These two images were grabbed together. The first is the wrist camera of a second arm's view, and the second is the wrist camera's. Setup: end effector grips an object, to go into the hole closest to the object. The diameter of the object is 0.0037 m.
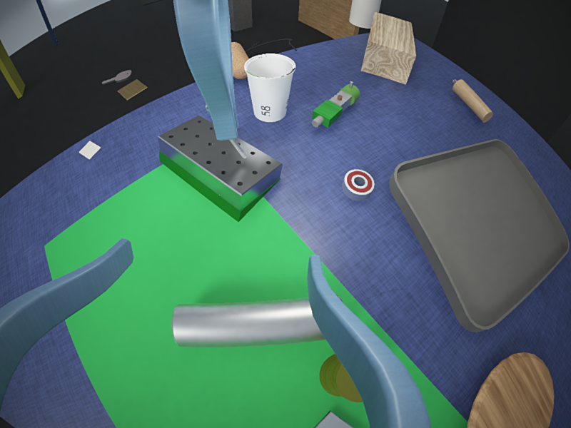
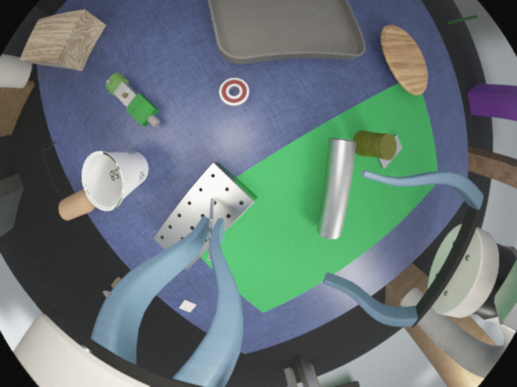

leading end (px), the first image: (245, 156)
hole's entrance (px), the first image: (238, 162)
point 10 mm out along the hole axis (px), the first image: (239, 152)
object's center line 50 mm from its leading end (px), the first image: (214, 116)
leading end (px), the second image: (212, 198)
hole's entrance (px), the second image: (214, 202)
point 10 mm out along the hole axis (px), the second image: (211, 205)
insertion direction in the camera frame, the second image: [0.02, -0.16, 0.99]
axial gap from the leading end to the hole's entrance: 5.9 mm
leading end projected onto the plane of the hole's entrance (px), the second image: (214, 197)
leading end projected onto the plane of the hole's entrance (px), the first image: (244, 162)

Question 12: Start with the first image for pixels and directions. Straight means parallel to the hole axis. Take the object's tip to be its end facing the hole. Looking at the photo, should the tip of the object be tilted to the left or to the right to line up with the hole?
To the left.

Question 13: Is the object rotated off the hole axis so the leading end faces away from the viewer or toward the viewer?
away

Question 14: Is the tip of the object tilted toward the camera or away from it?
away

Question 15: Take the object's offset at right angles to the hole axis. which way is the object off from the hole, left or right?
right

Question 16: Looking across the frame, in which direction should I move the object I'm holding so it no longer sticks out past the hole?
To the left.
